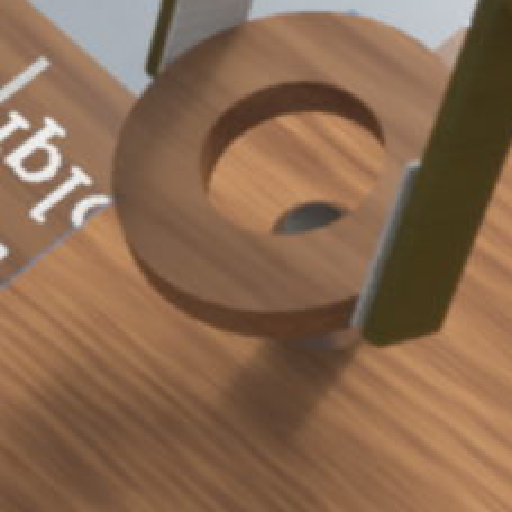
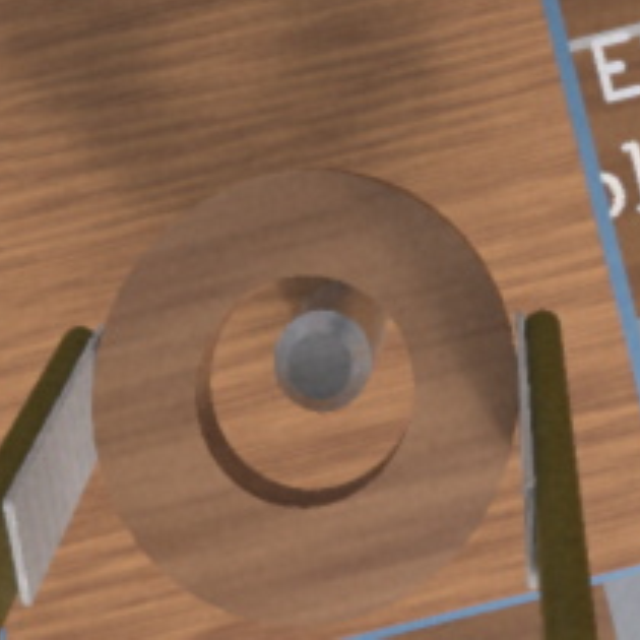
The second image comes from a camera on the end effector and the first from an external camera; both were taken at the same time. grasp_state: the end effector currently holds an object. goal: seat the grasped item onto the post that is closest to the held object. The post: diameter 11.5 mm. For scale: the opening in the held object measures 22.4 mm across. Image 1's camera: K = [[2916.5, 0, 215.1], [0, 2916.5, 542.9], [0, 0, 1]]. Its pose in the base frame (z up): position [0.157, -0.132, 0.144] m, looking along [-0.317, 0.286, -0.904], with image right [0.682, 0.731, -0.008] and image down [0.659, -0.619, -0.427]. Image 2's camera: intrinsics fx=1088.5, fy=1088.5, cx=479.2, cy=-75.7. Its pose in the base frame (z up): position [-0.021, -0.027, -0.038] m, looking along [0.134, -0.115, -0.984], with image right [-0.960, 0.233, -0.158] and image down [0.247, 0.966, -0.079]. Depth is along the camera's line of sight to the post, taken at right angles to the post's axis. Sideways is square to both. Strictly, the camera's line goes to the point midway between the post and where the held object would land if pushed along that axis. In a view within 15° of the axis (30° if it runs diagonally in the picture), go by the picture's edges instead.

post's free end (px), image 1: (315,226)
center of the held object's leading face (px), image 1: (299,187)
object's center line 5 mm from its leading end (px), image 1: (293,162)
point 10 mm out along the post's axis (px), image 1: (308,175)
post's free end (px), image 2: (319,365)
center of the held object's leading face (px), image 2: (314,376)
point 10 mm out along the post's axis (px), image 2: (304,393)
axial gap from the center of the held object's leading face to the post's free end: 8 mm
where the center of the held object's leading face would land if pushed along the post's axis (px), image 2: (325,356)
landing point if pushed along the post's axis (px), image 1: (304,227)
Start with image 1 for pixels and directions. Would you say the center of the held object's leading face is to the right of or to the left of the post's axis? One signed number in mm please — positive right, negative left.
-1
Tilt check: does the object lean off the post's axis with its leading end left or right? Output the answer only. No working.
right
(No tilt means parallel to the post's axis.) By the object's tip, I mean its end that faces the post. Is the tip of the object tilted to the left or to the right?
The tip is tilted to the right.
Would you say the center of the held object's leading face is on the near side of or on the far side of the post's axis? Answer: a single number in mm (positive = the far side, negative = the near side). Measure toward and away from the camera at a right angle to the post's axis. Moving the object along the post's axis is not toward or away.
0
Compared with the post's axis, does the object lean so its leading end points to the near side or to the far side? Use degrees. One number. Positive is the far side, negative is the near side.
2
